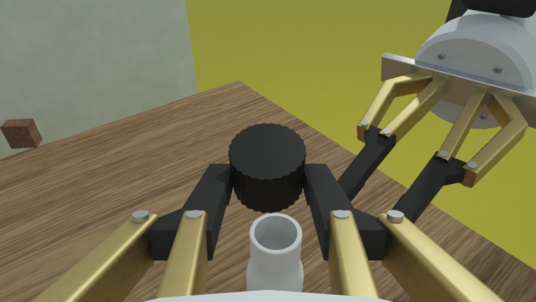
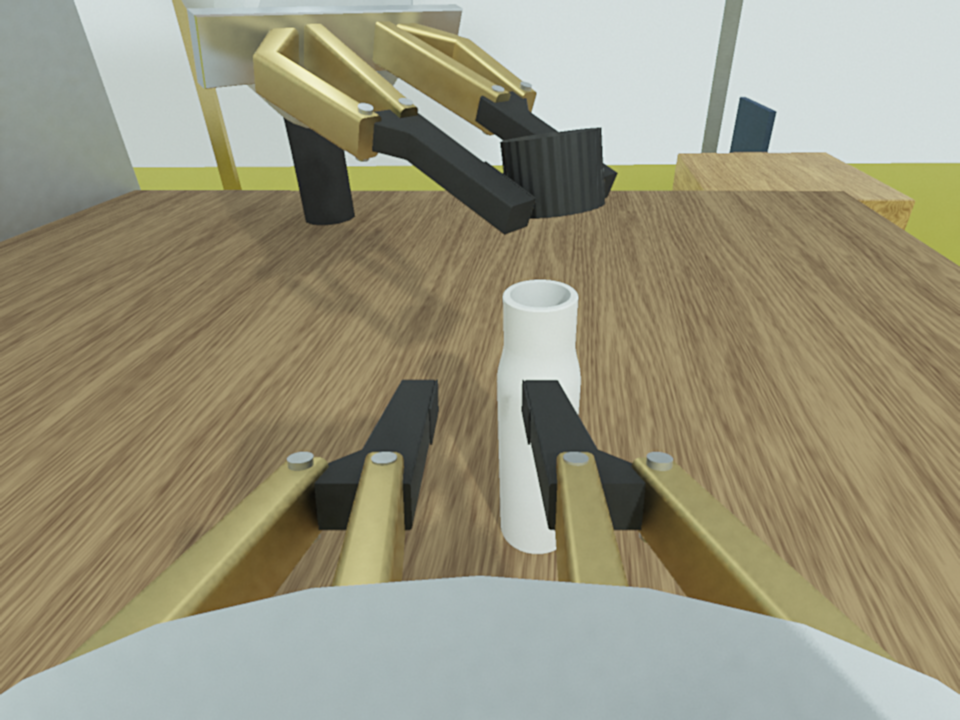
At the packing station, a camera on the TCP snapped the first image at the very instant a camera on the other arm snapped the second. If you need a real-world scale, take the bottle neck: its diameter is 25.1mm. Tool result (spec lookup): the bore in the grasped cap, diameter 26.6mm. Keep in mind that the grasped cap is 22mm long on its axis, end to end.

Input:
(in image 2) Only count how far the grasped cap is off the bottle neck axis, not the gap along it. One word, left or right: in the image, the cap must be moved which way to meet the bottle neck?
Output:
left
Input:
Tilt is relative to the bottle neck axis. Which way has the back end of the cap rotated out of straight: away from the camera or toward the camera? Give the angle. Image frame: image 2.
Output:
Away from the camera, 7°
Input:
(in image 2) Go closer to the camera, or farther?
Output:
Closer.
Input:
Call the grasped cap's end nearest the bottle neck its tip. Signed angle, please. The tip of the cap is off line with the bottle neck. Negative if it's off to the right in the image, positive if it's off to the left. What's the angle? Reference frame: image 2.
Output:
-7°
